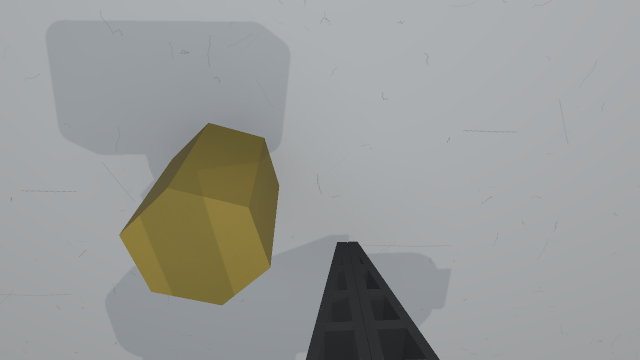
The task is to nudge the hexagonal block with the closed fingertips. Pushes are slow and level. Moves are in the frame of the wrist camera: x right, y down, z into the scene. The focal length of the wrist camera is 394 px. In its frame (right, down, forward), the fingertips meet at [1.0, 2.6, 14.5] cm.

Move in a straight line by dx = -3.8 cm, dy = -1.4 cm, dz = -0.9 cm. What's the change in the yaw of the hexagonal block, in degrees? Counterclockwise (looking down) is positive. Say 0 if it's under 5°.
-32
